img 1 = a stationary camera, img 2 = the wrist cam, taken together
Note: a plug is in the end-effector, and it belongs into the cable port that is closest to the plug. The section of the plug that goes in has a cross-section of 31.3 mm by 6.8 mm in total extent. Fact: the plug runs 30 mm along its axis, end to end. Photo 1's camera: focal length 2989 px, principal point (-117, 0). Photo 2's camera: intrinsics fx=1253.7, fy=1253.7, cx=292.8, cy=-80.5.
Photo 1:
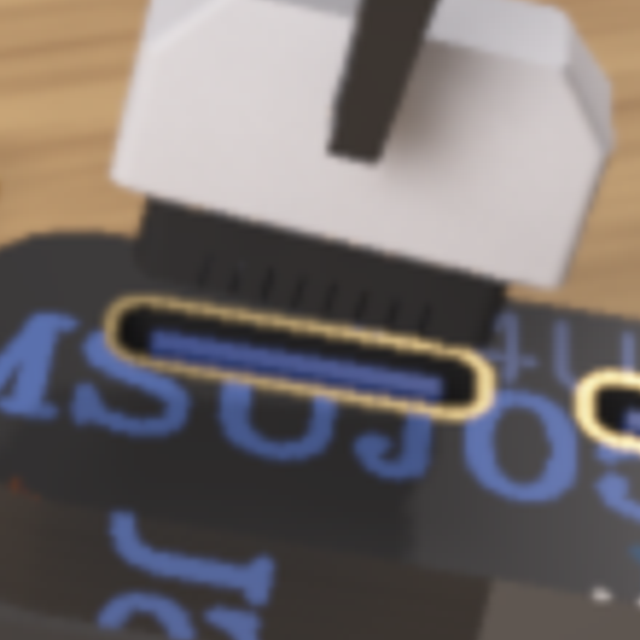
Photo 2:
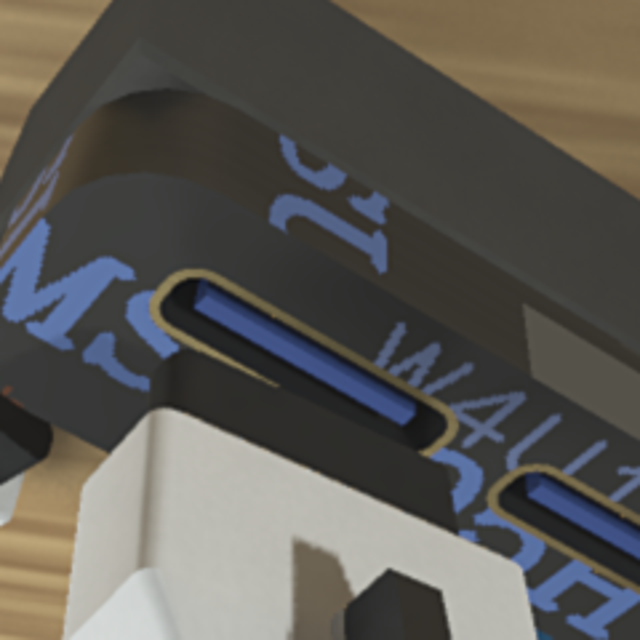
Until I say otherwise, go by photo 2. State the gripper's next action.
Tilt the plug's tail end 6.1° left, pivoting on its leading end. Then guide it straight in.
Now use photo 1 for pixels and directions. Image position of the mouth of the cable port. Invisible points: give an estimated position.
(296, 356)
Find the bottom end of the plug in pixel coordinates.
(310, 293)
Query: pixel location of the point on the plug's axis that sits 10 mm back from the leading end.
(338, 200)
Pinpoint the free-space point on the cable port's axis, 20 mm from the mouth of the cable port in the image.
(329, 176)
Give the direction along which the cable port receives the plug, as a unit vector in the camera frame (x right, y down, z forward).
[-0.06, 0.82, 0.57]
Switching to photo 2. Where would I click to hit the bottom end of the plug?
(304, 428)
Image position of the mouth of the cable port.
(306, 368)
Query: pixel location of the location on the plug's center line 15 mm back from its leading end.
(311, 580)
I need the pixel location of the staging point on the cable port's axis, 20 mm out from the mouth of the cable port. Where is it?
(291, 555)
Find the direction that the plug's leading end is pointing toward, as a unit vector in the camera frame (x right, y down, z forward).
[-0.04, -0.47, 0.88]
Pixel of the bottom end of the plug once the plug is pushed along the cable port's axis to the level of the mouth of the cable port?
(308, 368)
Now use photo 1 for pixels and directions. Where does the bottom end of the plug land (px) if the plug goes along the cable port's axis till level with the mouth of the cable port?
(299, 355)
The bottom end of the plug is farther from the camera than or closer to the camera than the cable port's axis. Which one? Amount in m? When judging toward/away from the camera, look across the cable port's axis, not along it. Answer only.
farther, 0.0001 m
